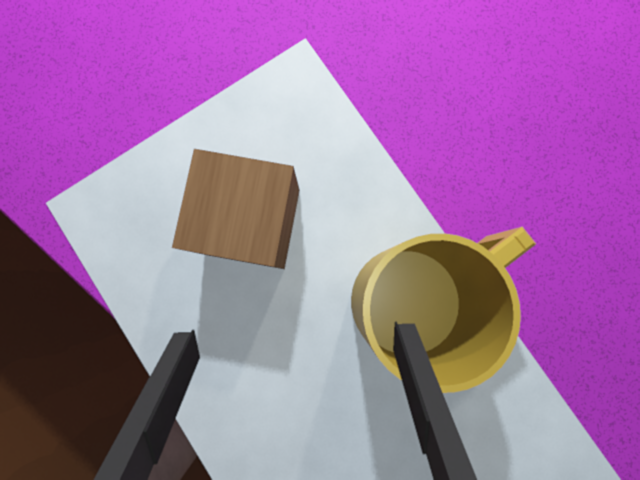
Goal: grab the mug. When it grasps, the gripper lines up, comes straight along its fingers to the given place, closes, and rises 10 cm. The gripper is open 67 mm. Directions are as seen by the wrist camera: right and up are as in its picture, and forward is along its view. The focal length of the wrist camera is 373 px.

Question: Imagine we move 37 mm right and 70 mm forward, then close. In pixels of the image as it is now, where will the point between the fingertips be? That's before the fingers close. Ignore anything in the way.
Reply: [374, 303]

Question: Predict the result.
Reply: It's held firmly, and lifts cleanly.
